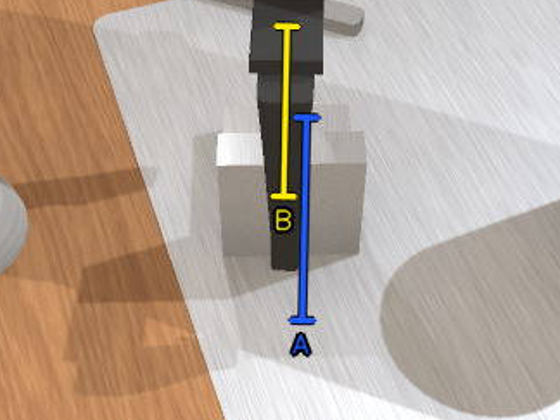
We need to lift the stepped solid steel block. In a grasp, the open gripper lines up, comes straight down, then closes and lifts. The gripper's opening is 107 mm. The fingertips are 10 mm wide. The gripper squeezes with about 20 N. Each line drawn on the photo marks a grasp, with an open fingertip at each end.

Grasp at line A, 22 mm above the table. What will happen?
It's held firmly, and lifts cleanly.
